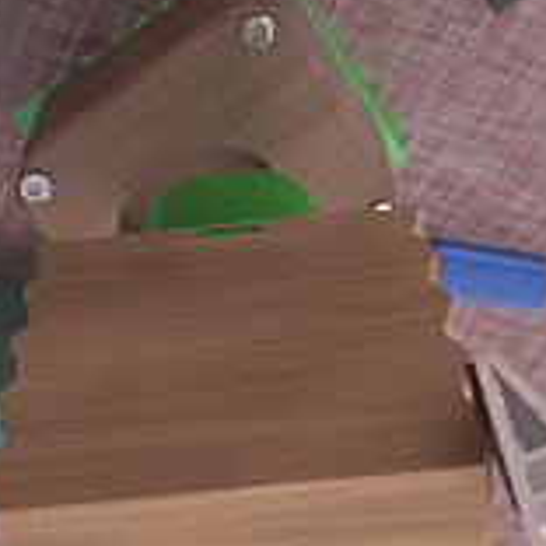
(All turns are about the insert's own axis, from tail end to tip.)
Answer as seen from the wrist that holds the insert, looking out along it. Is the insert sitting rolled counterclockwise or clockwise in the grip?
Clockwise
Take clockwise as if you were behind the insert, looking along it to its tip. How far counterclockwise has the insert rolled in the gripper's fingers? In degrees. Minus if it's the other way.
-18
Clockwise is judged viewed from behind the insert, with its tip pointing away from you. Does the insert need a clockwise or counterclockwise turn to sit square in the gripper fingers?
Counterclockwise
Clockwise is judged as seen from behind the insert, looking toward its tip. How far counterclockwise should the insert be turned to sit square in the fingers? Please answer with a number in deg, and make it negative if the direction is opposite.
+18
